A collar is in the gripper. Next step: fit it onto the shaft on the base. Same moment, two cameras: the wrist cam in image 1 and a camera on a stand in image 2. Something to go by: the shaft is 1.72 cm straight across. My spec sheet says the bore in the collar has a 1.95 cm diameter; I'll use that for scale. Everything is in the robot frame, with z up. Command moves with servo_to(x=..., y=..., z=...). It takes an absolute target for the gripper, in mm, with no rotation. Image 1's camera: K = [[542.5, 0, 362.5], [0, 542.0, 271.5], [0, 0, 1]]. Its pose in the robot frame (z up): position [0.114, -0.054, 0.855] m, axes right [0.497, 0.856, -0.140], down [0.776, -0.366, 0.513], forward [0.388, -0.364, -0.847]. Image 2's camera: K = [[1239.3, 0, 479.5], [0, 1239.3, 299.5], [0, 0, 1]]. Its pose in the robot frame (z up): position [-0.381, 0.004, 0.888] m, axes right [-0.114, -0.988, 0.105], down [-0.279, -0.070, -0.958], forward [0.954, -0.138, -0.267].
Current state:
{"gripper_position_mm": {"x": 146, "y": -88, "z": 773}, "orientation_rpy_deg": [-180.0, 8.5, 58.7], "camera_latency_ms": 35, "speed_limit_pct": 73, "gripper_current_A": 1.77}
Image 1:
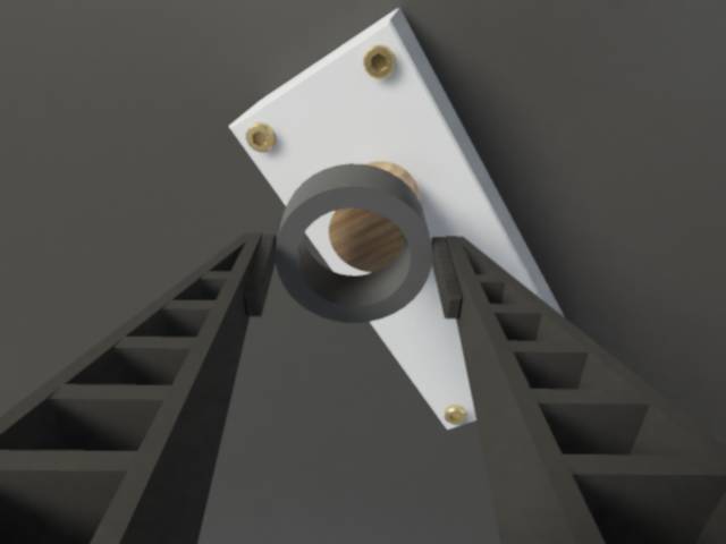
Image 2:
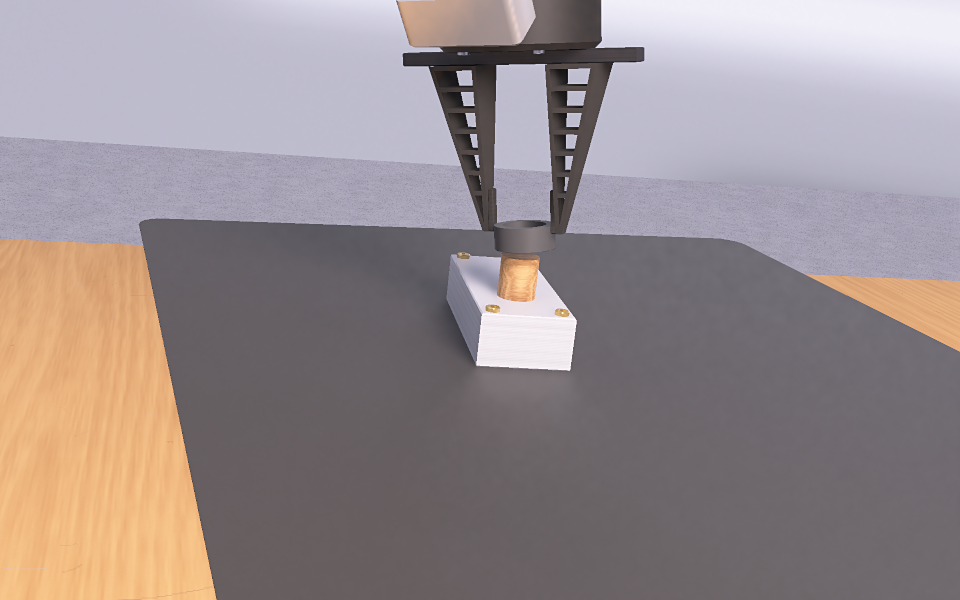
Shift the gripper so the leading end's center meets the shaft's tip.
servo_to(x=150, y=-87, z=769)
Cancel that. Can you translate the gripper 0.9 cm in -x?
servo_to(x=137, y=-88, z=773)
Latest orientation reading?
[-180.0, 8.5, 58.7]
